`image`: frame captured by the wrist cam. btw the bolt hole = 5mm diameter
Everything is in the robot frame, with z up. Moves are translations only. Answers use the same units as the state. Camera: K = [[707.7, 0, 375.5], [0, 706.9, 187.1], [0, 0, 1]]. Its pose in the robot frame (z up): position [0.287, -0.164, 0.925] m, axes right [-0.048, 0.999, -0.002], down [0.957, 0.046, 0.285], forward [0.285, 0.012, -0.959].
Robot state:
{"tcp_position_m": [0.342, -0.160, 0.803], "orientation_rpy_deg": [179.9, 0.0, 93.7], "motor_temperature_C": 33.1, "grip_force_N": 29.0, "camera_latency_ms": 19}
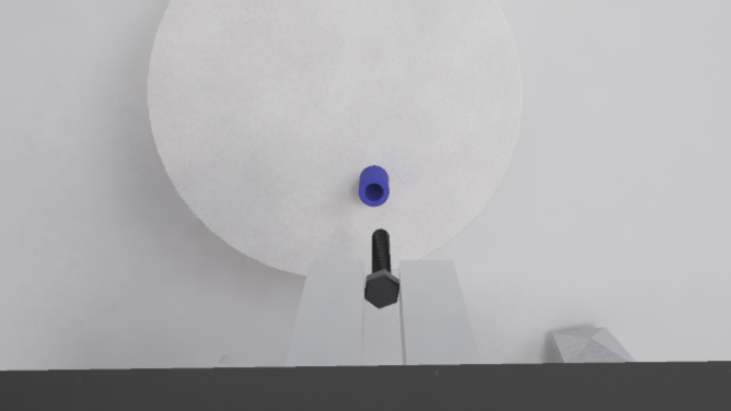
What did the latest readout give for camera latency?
19 ms

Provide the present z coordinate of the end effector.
0.803 m

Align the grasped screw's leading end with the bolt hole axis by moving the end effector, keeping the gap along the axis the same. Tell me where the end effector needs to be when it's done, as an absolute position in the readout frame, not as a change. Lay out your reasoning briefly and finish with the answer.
Now at [0.342, -0.160, 0.803]
Move by [0.000, -0.002, 0.000]
x: 0.342 + 0.000 = 0.342
y: -0.160 - 0.002 = -0.162
z: 0.803 + 0.000 = 0.803
Answer: [0.342, -0.162, 0.803]

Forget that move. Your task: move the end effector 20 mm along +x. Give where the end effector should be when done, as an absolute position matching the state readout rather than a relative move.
[0.362, -0.160, 0.803]
